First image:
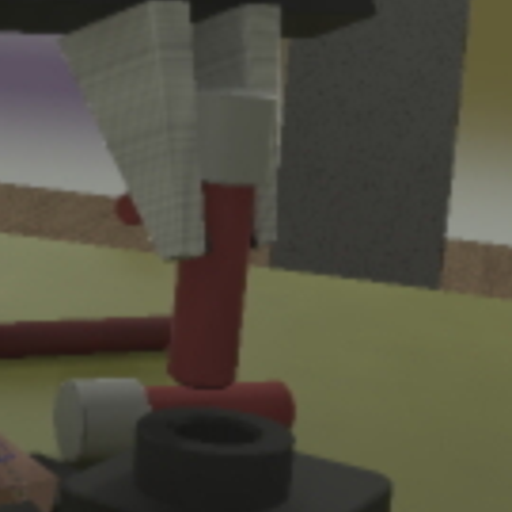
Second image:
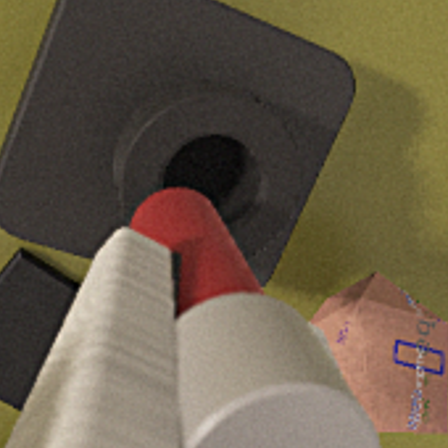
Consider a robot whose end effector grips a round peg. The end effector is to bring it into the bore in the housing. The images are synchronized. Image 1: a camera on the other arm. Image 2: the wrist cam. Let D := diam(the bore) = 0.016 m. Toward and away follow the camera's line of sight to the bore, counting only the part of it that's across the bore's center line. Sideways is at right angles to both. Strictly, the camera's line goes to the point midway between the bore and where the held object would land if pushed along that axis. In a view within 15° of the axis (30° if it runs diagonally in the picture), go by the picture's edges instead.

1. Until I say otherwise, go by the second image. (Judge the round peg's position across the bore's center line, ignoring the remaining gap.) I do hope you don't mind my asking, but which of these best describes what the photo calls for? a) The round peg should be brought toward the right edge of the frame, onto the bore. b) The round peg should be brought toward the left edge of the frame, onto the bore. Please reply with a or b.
a
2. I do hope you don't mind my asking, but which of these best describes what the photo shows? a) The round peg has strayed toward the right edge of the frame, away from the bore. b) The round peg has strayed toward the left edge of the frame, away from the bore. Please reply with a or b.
b
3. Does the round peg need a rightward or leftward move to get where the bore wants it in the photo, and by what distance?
Rightward, 8.5 mm
